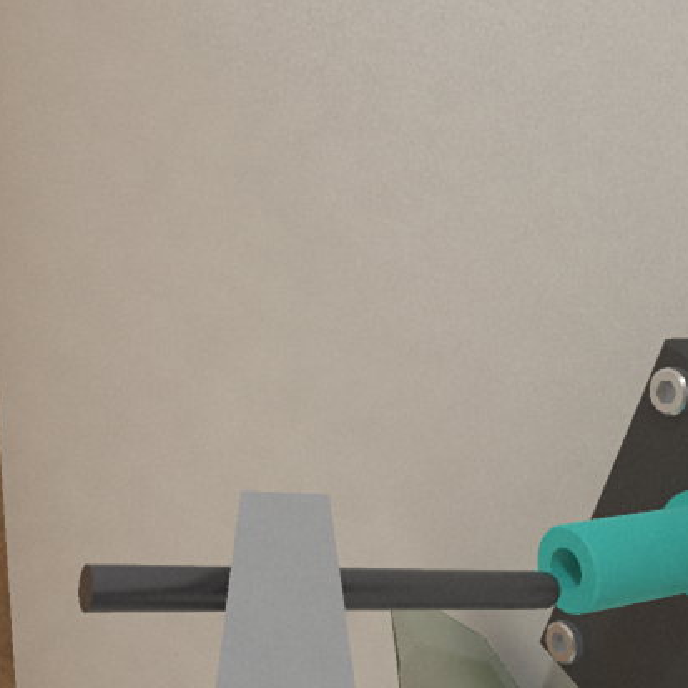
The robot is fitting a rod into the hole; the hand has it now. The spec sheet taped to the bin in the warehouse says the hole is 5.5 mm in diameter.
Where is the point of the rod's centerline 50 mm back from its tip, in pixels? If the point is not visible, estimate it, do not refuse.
[174, 588]
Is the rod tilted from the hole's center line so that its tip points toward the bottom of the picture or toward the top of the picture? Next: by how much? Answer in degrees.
down, 8 degrees
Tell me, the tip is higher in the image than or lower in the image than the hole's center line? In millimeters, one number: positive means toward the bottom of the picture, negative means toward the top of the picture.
+2.1
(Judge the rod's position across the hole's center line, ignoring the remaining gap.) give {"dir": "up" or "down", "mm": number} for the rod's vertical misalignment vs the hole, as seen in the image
{"dir": "down", "mm": 2.1}
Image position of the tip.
[555, 589]
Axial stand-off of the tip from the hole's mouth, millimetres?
3.0 mm
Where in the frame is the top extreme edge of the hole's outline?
[560, 547]
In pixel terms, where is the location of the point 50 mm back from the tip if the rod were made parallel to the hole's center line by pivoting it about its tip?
[173, 661]
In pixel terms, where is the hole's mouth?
[565, 569]
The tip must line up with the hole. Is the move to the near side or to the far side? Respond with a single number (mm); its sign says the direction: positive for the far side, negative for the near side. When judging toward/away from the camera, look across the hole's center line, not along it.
+0.8
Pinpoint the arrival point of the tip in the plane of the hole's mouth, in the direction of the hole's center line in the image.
[574, 586]
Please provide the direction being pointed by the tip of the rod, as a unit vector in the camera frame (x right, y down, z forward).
[0.88, 0.11, 0.46]
